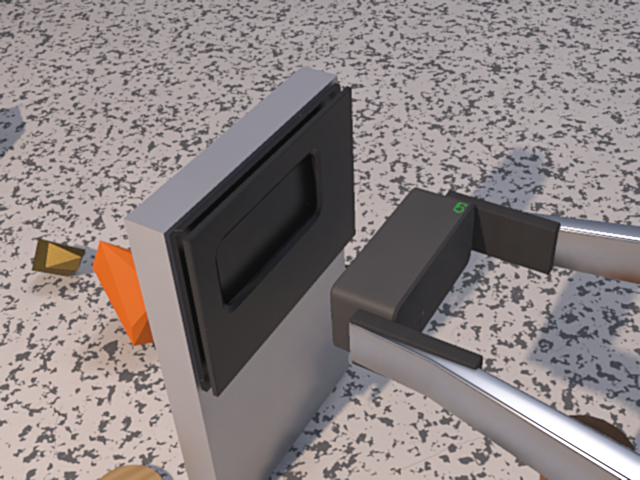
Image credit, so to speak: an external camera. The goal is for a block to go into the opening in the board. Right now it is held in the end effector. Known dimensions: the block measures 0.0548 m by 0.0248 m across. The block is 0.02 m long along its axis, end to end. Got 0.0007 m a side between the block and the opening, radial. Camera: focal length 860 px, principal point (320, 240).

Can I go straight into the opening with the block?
Yes. It's lined up and straight, so guide it straight in.
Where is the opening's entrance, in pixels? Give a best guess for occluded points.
(274, 228)
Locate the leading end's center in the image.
(375, 263)
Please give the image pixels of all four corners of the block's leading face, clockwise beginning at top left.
(414, 185), (413, 241), (332, 346), (329, 288)
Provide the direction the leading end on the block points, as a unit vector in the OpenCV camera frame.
[-0.86, -0.29, 0.42]
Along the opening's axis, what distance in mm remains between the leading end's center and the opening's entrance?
36.3 mm
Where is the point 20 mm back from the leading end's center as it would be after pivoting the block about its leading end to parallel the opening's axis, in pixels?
(436, 284)
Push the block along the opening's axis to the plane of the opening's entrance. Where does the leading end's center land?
(274, 228)
